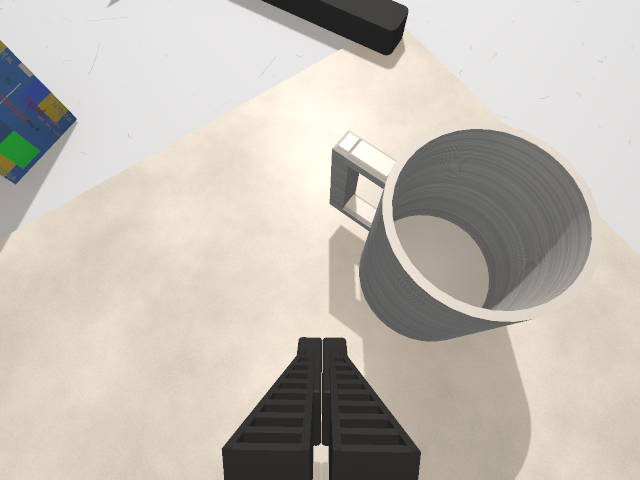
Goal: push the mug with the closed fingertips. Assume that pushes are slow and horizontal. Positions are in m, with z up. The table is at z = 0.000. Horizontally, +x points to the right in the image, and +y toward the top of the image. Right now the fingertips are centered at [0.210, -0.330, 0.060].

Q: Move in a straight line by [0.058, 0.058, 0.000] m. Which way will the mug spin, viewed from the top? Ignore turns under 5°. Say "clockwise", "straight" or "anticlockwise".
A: straight

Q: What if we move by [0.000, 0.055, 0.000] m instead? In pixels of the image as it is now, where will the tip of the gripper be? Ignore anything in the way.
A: [321, 230]

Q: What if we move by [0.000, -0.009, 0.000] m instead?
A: [322, 384]

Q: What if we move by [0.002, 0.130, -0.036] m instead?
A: [325, 133]

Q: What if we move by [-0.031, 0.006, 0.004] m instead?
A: [241, 344]

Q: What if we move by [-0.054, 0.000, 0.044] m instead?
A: [129, 356]

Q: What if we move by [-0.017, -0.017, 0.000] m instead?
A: [277, 408]
